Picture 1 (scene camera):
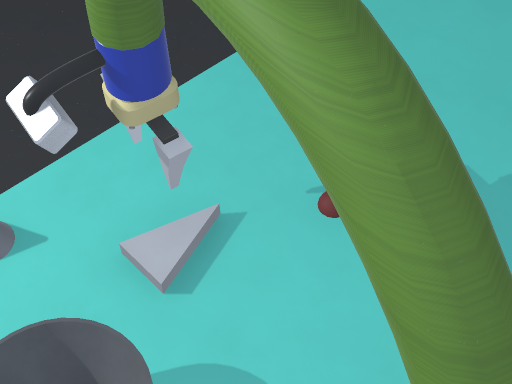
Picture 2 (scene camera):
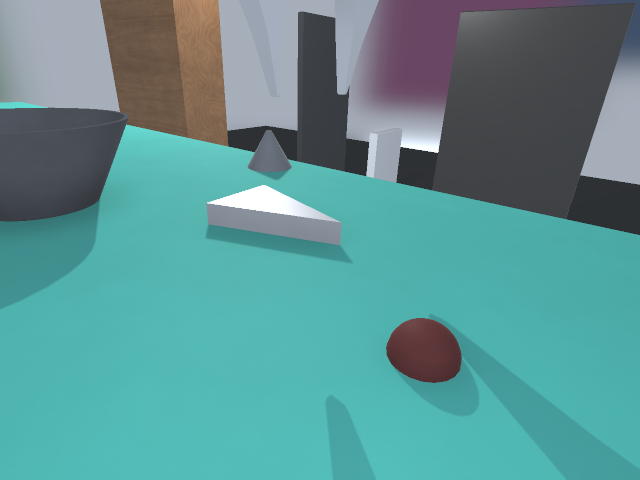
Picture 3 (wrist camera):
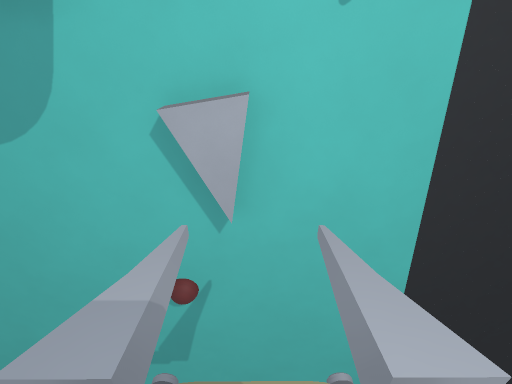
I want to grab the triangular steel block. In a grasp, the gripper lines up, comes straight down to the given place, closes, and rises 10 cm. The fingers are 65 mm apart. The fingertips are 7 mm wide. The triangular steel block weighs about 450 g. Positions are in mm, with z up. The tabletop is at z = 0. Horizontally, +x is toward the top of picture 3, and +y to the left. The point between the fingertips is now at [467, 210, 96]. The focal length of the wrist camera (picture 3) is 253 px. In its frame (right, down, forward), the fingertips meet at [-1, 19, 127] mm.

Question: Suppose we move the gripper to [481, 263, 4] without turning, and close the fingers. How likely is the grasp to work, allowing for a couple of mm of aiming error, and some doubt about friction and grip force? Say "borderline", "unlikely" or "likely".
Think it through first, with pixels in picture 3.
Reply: Open fingertips: [145, 145] and [227, 145]
Their height above the table: 4 mm
Way in: a finger hits the triangular steel block at [228, 147].
Answer: unlikely

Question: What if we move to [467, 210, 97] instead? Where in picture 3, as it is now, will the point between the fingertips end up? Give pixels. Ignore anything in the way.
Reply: [253, 231]

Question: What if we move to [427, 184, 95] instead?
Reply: [298, 285]

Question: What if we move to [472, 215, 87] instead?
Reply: [242, 211]

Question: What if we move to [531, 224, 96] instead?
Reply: [216, 93]

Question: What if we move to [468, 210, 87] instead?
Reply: [253, 218]

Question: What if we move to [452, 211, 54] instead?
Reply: [251, 210]

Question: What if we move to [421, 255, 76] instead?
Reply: [184, 268]

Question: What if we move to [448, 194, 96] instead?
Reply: [282, 257]
